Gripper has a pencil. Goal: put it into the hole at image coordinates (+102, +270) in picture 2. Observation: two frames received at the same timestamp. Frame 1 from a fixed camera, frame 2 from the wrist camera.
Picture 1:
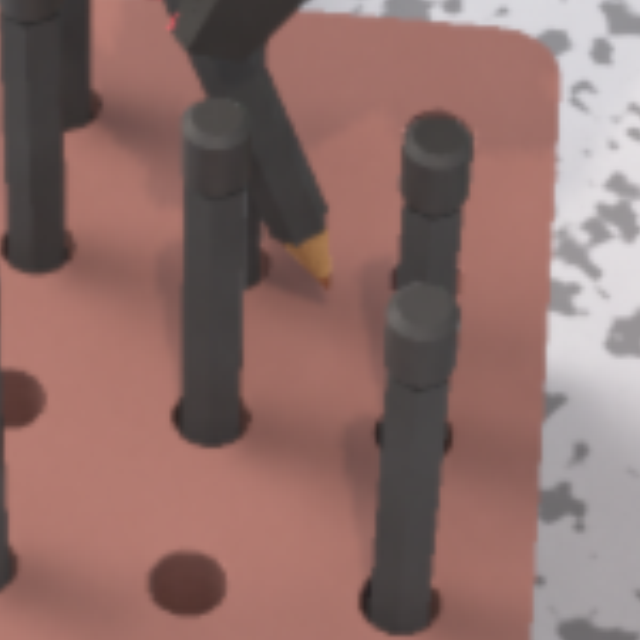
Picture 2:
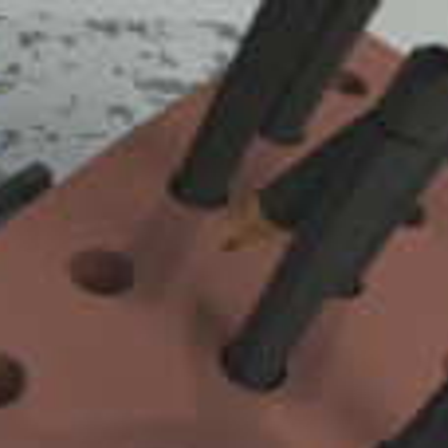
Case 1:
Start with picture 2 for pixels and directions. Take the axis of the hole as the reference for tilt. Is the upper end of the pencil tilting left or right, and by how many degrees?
Right, 18 degrees
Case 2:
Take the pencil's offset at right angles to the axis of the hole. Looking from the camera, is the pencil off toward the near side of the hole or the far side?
Far side
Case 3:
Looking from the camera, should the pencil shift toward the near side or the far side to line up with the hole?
Near side
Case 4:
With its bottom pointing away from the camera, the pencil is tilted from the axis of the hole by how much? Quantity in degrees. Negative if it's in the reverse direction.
6
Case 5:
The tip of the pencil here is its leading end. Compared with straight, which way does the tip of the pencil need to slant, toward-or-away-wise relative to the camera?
Toward the camera
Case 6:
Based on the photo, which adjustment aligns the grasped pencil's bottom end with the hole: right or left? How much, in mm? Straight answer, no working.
left, 13 mm
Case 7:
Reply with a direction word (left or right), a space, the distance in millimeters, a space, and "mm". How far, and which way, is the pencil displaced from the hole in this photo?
right 13 mm
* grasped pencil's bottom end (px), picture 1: (328, 286)
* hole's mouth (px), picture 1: (427, 279)
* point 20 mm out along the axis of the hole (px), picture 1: (437, 162)
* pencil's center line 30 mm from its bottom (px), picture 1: (248, 107)
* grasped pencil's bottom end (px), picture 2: (224, 250)
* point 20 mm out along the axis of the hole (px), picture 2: (149, 151)
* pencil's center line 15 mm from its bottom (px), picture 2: (302, 190)
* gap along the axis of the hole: 6 mm
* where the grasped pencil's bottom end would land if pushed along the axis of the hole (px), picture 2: (207, 283)
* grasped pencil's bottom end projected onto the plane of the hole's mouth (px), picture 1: (326, 322)
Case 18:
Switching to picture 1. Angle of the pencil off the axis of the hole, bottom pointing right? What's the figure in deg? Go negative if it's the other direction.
19
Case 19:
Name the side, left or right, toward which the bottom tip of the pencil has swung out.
right
